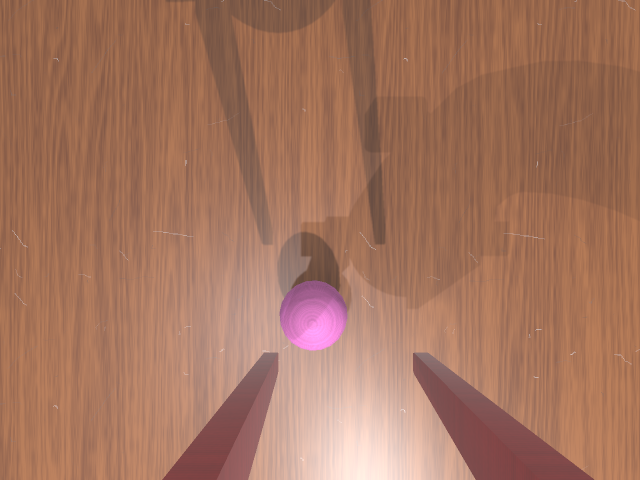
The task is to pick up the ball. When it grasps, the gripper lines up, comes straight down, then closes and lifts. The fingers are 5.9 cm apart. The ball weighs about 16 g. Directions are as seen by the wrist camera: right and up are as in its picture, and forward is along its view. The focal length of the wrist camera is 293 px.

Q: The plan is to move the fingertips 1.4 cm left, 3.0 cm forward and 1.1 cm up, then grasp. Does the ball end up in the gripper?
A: Yes

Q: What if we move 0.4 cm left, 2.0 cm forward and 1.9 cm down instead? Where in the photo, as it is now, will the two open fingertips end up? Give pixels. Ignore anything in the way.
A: [276, 382] and [392, 382]

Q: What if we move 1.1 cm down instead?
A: [278, 387] and [412, 387]

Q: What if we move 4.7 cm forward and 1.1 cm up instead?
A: [289, 310] and [387, 310]

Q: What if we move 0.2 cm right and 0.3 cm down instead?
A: [283, 368] and [418, 368]

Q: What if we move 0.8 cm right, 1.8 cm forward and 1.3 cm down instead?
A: [299, 372] and [417, 372]
